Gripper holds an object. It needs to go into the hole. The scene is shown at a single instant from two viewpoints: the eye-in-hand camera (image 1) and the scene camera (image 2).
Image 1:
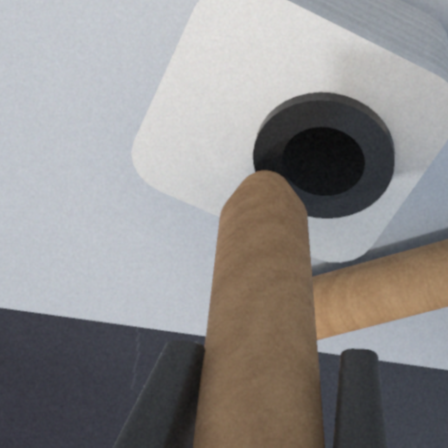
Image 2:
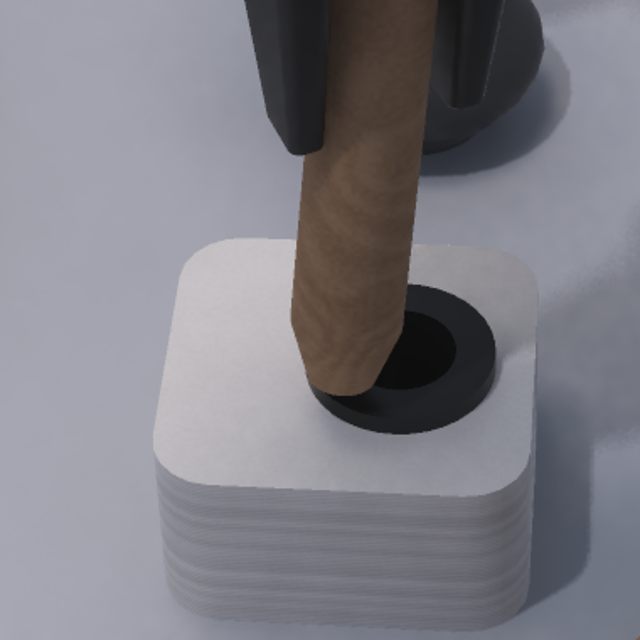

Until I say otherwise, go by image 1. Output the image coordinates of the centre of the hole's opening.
(323, 162)

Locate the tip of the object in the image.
(264, 192)

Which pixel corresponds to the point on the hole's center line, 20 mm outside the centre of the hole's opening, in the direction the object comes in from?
(314, 228)

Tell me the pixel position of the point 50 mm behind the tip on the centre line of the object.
(260, 400)

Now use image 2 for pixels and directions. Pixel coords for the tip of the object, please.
(341, 374)

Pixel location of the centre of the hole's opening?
(400, 349)

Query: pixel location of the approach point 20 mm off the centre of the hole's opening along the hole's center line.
(397, 249)

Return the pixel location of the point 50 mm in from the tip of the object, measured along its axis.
(369, 84)

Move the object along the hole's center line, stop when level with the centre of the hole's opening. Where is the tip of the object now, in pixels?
(342, 393)

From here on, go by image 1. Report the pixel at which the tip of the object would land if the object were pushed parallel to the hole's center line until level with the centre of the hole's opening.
(267, 180)

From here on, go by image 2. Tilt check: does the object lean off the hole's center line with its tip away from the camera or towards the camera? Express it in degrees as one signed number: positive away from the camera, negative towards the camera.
-7

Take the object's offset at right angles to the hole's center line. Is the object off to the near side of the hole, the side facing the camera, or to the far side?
near

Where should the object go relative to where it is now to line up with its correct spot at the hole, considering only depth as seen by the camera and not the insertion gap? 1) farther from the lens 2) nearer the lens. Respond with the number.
1

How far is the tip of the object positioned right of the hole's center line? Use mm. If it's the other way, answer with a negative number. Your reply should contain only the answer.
-9

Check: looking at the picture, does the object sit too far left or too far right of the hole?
Too far left

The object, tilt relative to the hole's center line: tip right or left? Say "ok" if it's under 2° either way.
Left

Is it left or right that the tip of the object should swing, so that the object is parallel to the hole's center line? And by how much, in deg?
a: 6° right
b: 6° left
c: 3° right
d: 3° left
a
